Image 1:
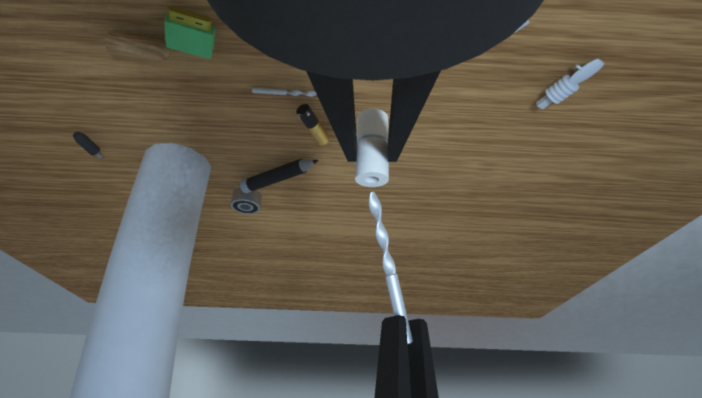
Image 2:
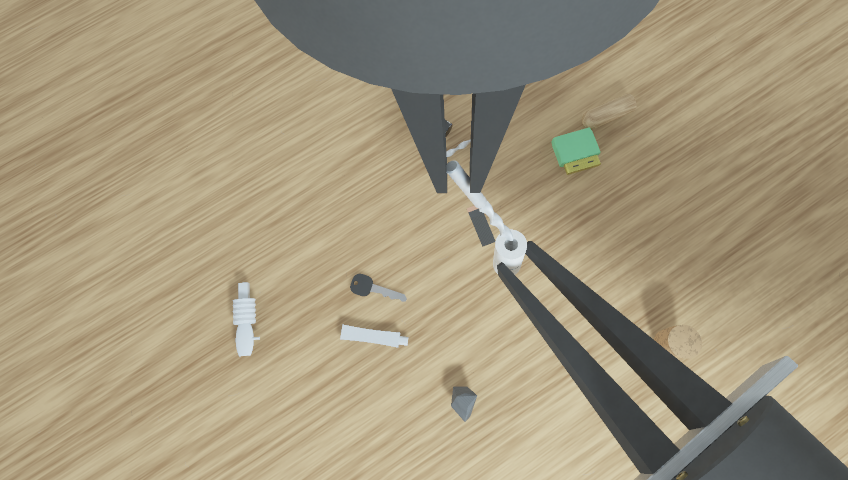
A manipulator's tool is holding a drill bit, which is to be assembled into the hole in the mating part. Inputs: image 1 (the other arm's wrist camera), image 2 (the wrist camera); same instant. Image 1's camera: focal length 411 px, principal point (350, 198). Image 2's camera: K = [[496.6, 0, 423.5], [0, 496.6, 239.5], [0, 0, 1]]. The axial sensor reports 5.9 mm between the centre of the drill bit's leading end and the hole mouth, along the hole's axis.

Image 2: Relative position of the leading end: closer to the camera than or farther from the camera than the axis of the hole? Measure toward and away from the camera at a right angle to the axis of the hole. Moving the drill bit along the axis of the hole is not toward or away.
Farther
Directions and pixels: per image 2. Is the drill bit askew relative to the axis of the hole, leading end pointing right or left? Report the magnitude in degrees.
Right, 21.9°
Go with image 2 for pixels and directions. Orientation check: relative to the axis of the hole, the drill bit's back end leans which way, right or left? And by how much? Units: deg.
Left, 21.9°
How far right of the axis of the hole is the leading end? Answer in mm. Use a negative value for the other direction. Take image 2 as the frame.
-1.9
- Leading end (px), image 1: (372, 192)
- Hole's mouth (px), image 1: (371, 179)
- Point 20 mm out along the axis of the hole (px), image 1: (371, 218)
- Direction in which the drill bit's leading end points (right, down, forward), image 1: [-0.22, -0.97, 0.12]
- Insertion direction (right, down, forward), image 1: [0.03, -0.92, 0.40]
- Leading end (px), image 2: (508, 237)
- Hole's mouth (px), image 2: (511, 244)
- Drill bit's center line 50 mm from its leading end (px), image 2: (472, 192)
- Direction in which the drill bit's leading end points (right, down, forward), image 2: [0.45, 0.38, 0.81]
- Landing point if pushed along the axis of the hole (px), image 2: (507, 241)
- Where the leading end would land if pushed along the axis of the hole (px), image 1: (372, 181)
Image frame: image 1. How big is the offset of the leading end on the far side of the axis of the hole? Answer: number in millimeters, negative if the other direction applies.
2.3
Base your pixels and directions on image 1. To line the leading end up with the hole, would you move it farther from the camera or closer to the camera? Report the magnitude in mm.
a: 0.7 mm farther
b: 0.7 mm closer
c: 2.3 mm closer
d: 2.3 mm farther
c
